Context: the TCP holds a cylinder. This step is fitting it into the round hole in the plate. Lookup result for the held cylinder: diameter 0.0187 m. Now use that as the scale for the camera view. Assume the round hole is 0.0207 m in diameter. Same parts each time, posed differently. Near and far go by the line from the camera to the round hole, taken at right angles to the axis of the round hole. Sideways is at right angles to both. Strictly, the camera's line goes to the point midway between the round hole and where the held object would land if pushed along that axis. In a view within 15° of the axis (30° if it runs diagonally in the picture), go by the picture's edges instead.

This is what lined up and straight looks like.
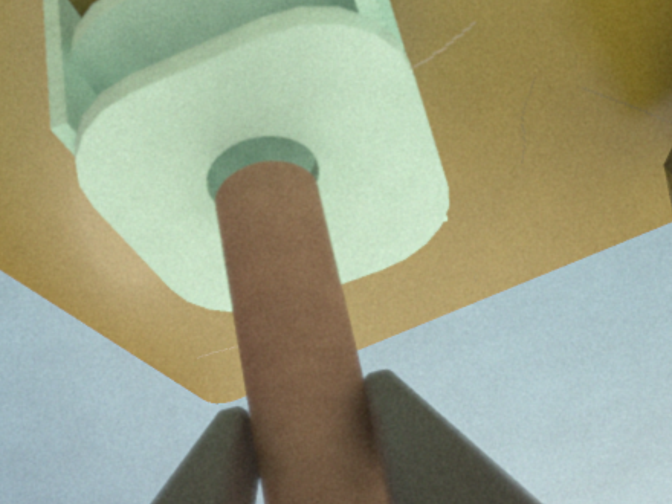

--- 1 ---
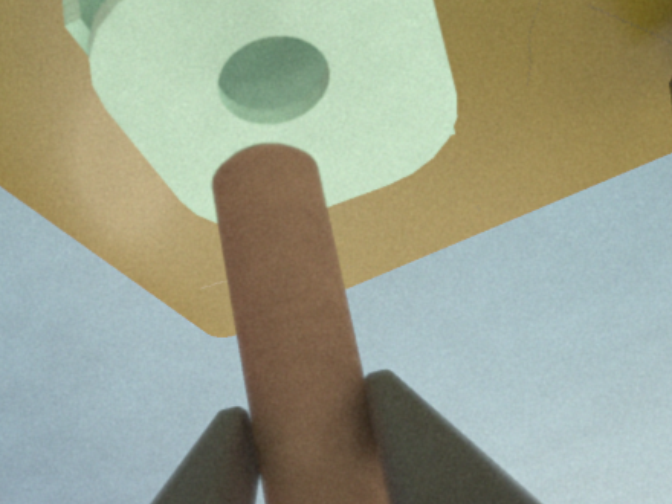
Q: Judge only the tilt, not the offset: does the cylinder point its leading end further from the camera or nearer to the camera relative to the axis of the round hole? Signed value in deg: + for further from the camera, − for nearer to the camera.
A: -5

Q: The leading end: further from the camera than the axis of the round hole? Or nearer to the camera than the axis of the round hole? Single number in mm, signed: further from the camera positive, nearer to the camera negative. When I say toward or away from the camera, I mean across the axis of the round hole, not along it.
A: 0.0

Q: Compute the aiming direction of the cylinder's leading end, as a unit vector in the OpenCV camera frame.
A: [-0.18, -0.93, 0.32]

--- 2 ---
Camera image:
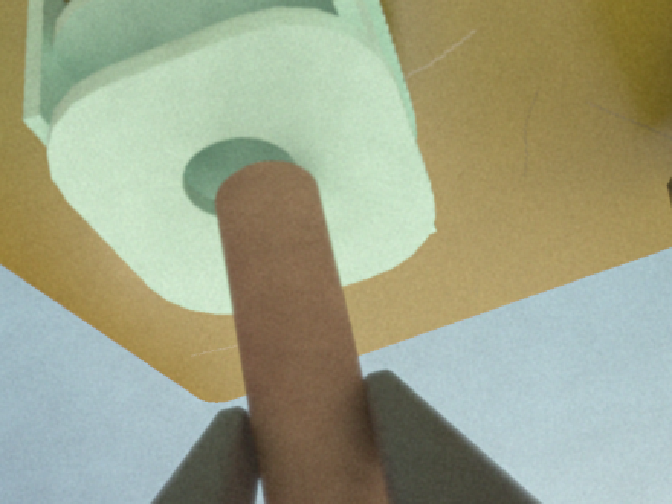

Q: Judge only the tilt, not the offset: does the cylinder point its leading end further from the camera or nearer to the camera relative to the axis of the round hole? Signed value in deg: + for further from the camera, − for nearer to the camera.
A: 0

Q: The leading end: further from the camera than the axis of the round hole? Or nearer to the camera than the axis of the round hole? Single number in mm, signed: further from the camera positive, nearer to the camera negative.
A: 2.4

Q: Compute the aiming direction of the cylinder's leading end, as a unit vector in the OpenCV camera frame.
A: [-0.18, -0.88, 0.44]

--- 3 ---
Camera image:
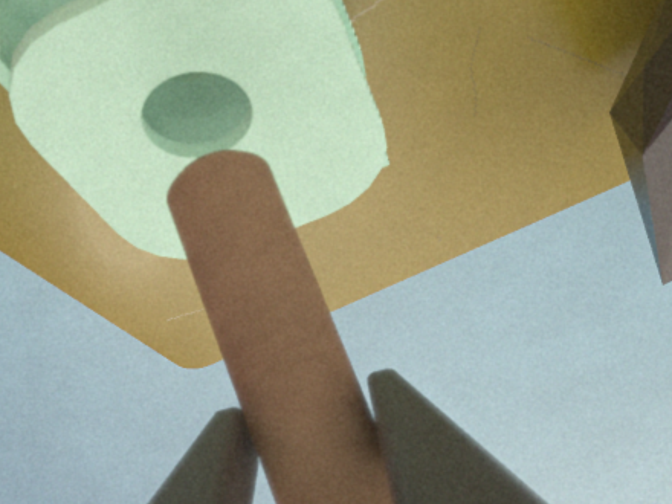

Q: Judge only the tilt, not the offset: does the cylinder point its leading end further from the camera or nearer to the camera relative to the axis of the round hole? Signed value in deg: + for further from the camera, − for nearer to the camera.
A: -8

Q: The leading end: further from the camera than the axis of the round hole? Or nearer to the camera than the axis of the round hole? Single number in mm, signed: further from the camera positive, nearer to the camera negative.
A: -4.0

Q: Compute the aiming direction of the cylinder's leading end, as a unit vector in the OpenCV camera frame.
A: [-0.35, -0.89, 0.29]

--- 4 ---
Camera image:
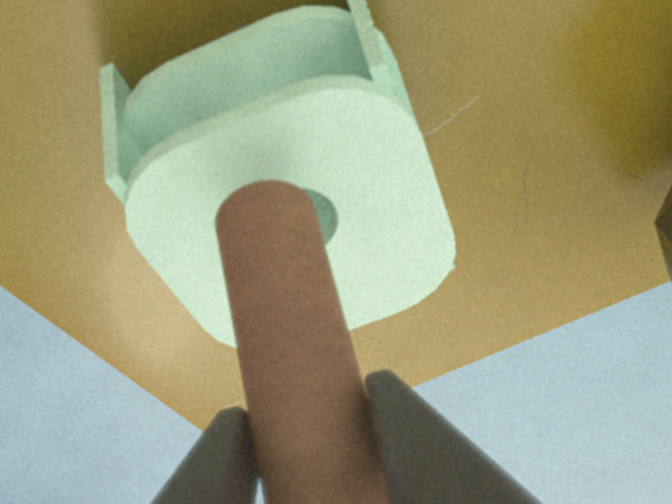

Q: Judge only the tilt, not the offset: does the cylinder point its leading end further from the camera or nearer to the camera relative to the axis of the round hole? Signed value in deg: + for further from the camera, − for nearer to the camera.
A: 1

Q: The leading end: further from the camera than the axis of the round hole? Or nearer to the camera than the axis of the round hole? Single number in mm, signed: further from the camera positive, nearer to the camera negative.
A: -13.2

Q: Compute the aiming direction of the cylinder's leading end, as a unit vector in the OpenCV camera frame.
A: [-0.19, -0.82, 0.54]

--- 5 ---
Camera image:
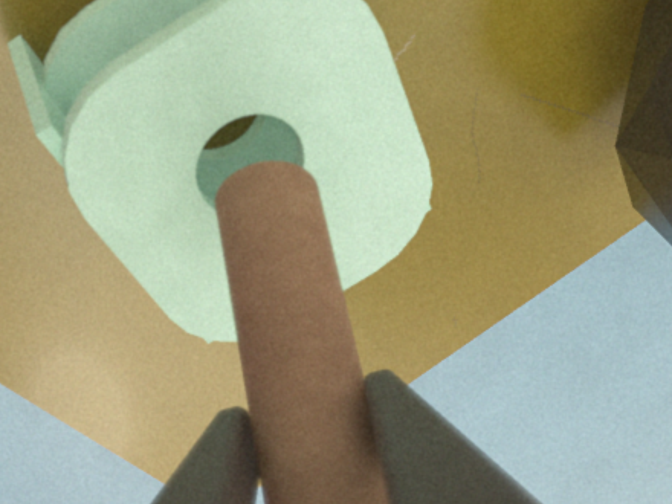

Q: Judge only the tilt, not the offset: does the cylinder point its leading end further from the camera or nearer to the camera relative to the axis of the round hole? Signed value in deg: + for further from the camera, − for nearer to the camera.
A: -9

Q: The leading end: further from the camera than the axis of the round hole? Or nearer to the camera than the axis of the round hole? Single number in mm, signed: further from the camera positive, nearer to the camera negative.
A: 2.3

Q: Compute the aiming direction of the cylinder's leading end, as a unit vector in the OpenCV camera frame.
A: [-0.18, -0.88, 0.44]

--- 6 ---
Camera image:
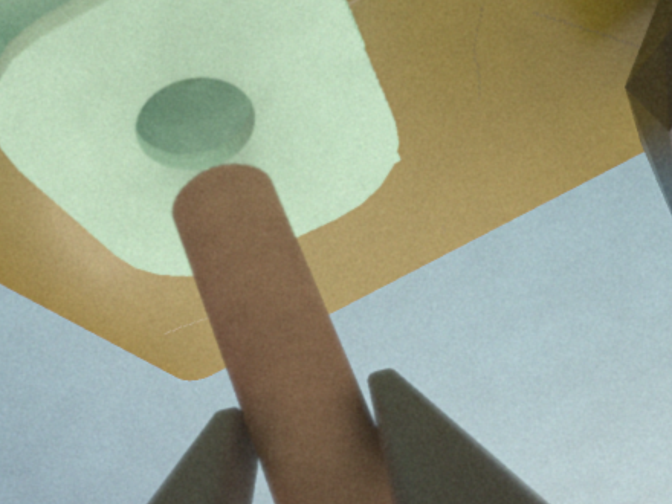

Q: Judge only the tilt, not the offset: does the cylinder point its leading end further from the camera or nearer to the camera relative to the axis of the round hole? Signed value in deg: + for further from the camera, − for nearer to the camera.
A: -1

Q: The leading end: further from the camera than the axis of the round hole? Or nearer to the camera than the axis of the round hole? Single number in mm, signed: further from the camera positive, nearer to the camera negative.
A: 9.2

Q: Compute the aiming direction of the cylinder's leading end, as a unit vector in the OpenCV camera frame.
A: [-0.34, -0.86, 0.39]

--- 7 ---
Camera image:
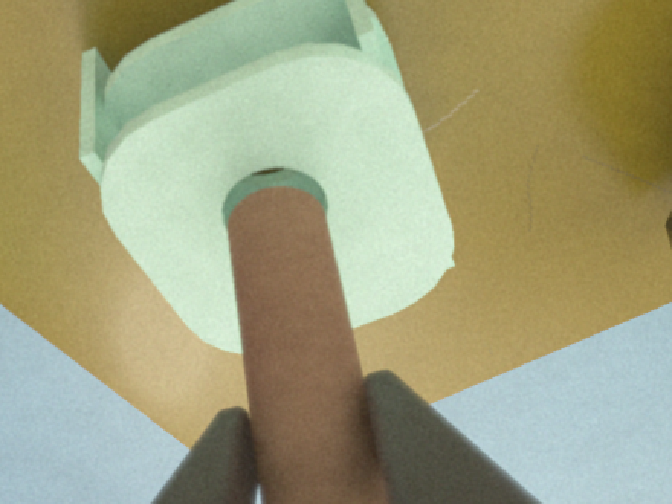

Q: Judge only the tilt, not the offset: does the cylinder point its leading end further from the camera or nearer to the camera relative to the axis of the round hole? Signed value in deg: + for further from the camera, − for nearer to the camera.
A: 0

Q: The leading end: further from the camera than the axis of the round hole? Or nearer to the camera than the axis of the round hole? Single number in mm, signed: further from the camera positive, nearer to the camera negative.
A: -2.0

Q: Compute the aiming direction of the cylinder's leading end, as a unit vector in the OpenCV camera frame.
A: [-0.15, -0.80, 0.58]
